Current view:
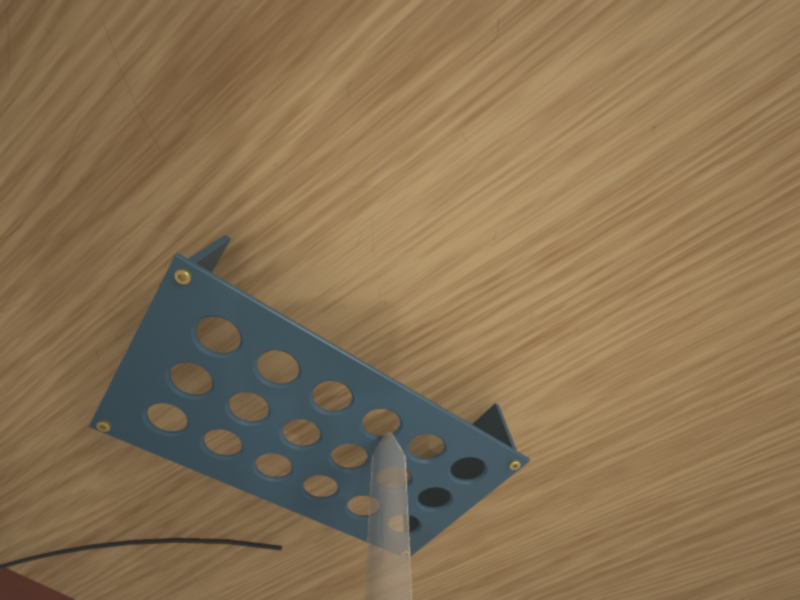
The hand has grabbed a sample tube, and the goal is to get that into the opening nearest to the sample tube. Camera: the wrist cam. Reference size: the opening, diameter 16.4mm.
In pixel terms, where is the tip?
(388, 434)
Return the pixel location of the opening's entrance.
(381, 424)
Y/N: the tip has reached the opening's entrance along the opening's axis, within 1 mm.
yes
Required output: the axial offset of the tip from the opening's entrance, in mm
0.2
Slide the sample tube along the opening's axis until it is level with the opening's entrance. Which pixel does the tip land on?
(388, 434)
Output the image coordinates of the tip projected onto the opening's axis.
(381, 425)
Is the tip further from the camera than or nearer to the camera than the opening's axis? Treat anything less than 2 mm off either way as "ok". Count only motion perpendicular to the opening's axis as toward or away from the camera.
further
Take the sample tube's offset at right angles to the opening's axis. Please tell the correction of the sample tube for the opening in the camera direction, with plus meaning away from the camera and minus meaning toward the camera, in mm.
-5.7 mm
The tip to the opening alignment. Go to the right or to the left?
left
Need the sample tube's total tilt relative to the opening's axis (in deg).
0
